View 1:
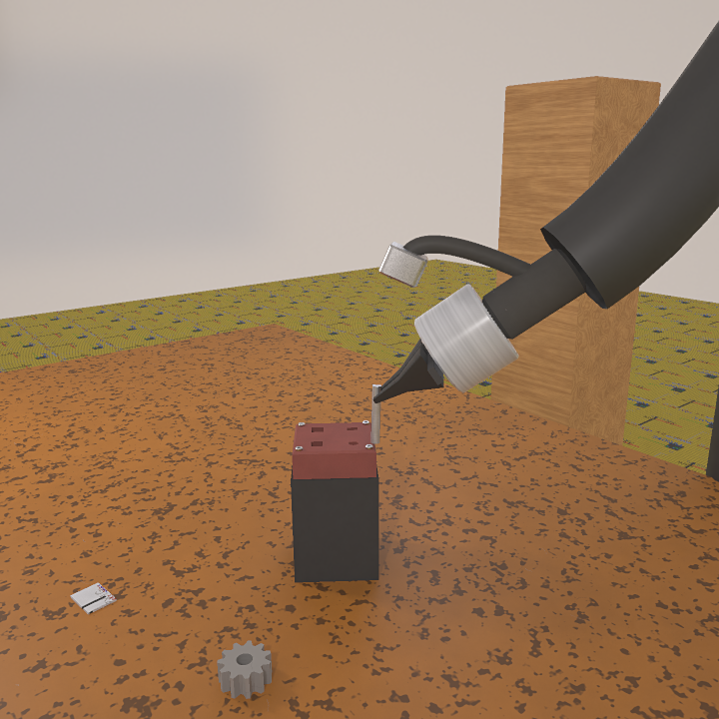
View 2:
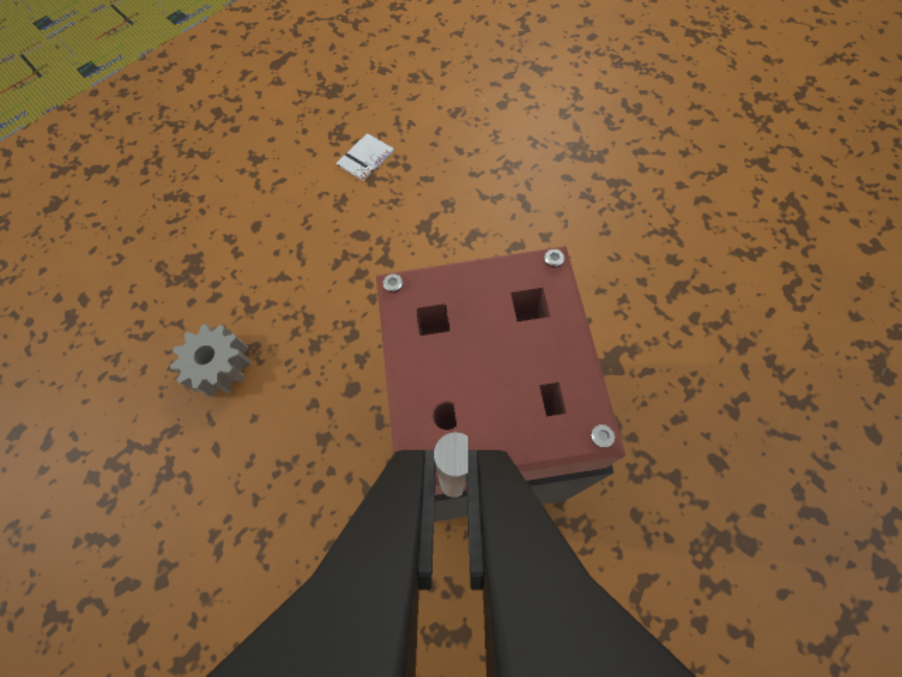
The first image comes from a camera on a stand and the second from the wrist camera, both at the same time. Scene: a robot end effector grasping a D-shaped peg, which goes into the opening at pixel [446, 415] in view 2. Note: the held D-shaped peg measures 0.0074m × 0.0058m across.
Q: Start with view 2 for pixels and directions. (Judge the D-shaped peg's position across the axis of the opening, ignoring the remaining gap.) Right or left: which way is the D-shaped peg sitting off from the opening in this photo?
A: right
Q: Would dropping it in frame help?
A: No
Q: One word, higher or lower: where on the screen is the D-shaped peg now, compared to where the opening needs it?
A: lower
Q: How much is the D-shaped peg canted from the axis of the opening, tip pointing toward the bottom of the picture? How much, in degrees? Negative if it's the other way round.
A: -1.3
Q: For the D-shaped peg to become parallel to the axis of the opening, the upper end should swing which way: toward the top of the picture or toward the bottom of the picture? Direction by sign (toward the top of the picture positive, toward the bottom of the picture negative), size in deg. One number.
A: 1.3
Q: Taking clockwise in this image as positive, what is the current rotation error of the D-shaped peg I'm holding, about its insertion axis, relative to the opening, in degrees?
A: +8.4°
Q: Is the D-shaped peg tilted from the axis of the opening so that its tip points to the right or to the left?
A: Left
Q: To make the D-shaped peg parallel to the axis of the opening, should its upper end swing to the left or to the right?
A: Left
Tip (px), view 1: (375,442)
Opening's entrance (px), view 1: (353,442)
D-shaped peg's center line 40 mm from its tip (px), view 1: (376,396)
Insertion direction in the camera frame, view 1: [0.01, 0.96, 0.28]
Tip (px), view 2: (453,482)
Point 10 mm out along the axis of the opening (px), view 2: (444,406)
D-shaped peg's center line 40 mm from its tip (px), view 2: (455,461)
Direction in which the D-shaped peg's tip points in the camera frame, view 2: [0.00, 0.37, 0.93]
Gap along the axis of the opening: 0.3 mm
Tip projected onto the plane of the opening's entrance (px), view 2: (454,482)
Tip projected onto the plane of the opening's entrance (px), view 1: (375,442)
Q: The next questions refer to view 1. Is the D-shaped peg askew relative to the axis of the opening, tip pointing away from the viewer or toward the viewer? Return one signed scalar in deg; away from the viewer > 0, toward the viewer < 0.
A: -3.0
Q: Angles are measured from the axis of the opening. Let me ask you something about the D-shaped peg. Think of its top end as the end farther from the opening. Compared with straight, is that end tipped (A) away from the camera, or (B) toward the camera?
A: A
